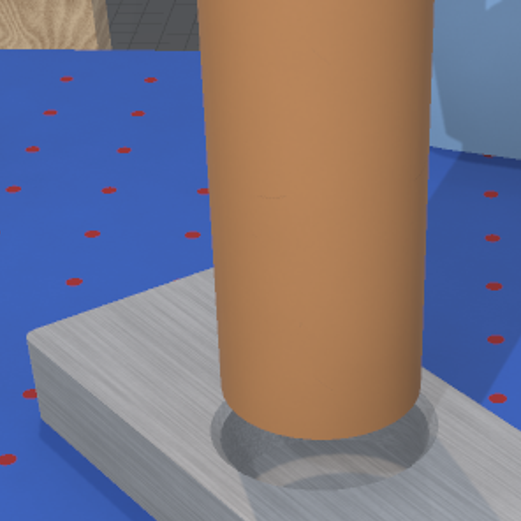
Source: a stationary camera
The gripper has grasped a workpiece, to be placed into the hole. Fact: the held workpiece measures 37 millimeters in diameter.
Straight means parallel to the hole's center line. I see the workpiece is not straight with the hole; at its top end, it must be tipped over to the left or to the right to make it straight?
It must be tipped to the left.
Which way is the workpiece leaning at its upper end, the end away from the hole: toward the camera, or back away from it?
Toward the camera
